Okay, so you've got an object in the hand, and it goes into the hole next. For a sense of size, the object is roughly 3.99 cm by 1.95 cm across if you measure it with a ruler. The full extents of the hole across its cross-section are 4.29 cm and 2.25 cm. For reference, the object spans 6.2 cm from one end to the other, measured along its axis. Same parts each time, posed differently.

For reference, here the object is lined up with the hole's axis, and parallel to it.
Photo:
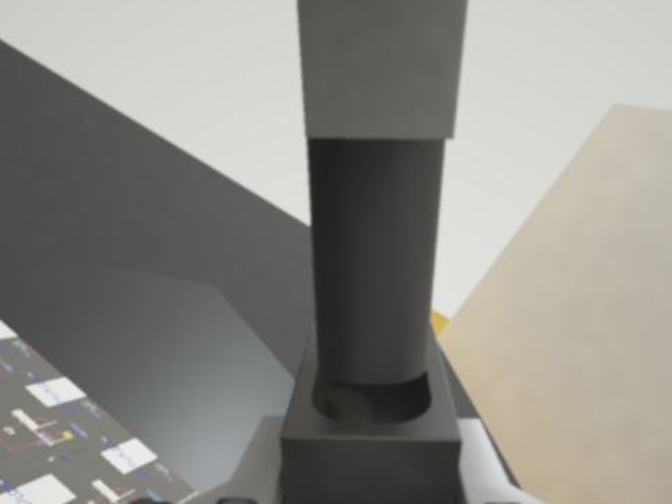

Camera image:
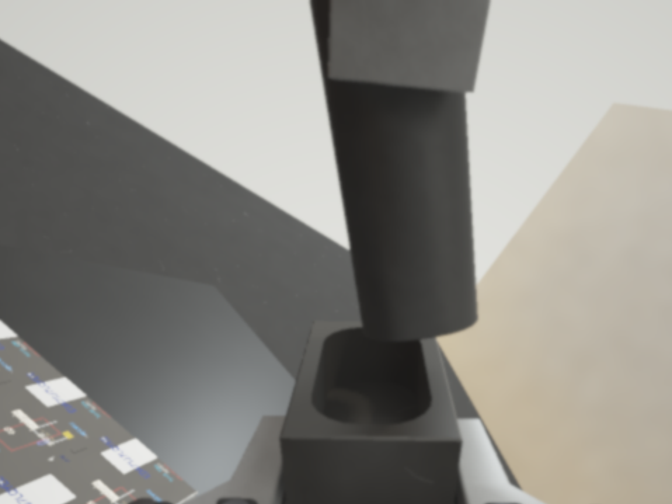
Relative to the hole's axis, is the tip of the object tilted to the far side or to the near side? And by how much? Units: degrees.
near side, 7 deg
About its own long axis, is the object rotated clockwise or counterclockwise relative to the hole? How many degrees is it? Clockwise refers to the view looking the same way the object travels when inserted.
counterclockwise, 1 deg
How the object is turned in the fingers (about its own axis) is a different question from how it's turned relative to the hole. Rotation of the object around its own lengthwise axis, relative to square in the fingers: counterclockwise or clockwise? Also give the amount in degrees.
counterclockwise, 1 deg
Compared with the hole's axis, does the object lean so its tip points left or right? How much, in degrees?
right, 10 deg

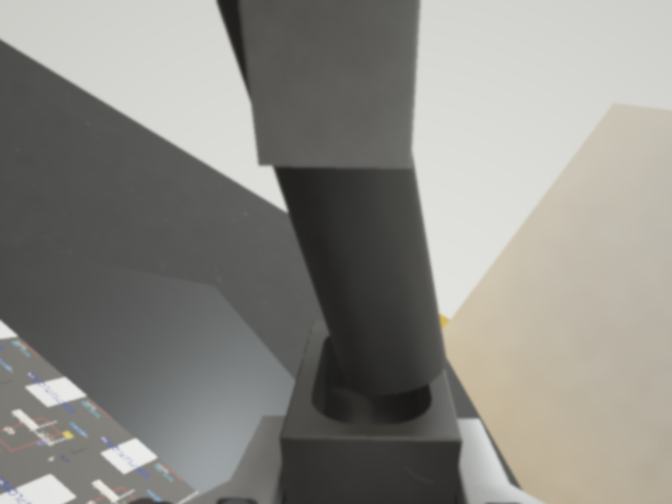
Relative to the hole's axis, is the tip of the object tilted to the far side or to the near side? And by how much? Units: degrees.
far side, 8 deg
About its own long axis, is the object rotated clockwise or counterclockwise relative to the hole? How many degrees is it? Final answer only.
clockwise, 1 deg
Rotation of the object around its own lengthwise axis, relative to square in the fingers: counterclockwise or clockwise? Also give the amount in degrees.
clockwise, 1 deg
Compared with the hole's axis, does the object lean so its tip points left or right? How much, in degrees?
right, 14 deg

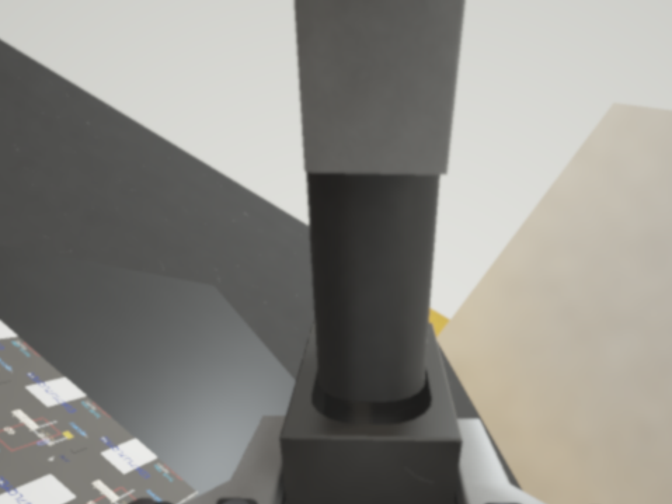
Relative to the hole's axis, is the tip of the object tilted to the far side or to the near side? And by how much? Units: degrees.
0 deg
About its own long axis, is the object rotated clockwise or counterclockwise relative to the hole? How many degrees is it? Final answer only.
0 deg
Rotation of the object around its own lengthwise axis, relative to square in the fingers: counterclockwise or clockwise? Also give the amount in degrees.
0 deg
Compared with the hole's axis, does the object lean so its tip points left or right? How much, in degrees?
0 deg

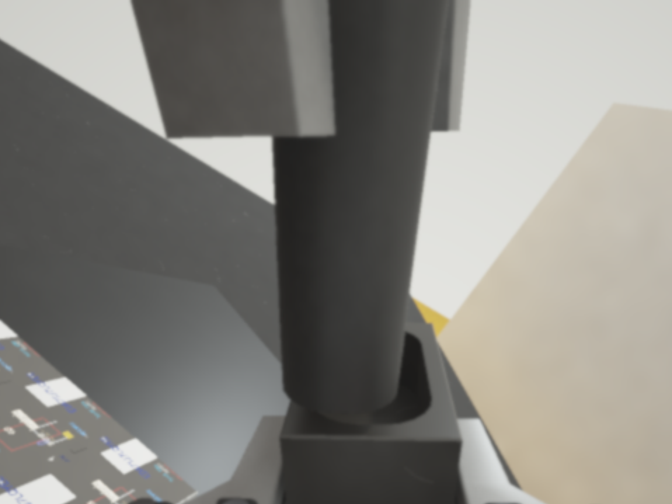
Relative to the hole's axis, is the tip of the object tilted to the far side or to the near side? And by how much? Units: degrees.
far side, 5 deg
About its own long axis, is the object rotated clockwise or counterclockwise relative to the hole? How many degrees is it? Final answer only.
counterclockwise, 3 deg
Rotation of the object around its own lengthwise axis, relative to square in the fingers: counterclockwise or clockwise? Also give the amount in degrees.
counterclockwise, 27 deg
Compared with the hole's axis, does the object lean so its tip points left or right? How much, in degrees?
left, 3 deg

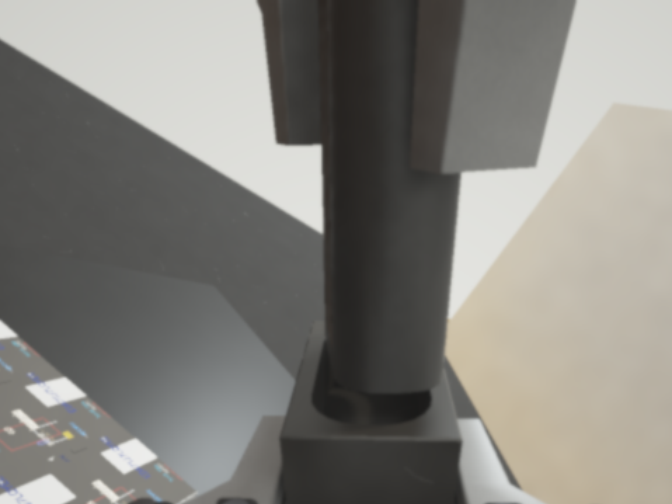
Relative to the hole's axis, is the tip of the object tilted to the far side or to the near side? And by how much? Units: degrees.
near side, 7 deg
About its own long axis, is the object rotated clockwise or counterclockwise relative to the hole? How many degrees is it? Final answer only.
counterclockwise, 9 deg
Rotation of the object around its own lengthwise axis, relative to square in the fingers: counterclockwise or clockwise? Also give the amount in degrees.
clockwise, 23 deg
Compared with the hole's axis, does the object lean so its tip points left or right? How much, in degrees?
0 deg

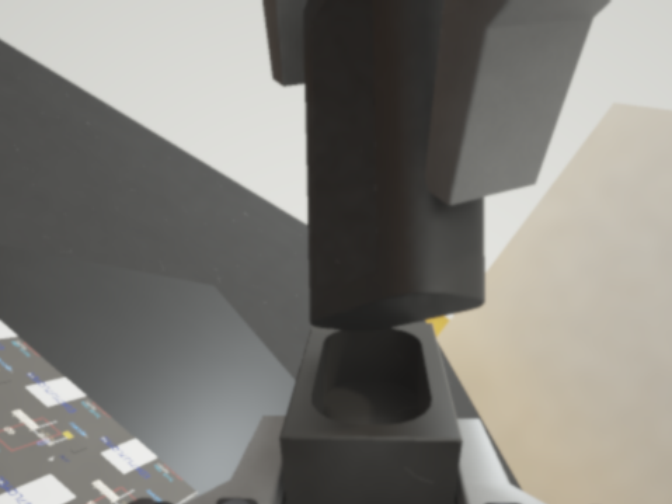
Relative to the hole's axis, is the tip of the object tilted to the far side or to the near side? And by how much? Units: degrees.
near side, 31 deg
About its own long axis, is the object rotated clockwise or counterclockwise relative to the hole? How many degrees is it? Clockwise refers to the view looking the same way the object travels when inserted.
counterclockwise, 35 deg
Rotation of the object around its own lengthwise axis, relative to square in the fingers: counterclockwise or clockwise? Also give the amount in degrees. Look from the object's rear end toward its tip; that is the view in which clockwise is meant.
clockwise, 4 deg
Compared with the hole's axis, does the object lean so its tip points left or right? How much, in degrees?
right, 2 deg
